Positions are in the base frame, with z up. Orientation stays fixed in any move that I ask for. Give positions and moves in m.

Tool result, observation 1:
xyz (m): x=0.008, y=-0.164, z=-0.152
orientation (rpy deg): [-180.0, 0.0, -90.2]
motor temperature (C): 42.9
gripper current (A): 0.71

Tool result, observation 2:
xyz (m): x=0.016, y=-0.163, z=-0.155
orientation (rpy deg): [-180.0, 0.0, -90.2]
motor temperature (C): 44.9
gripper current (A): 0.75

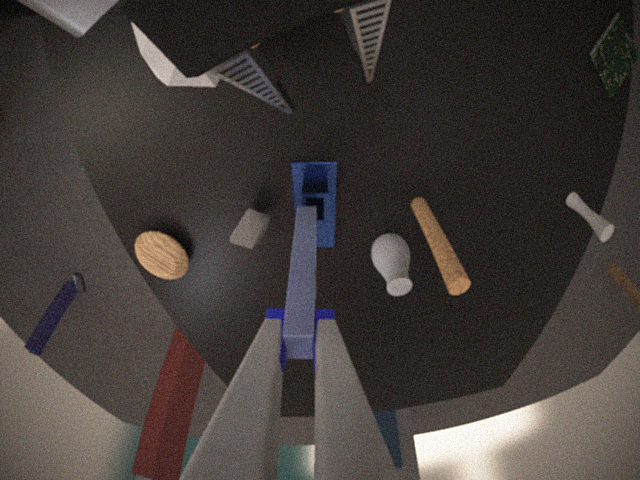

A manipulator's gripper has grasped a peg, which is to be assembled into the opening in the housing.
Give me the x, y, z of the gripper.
x=0.016, y=-0.163, z=-0.155
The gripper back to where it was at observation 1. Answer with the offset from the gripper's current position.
x=-0.008, y=-0.001, z=0.003
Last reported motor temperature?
44.9 C
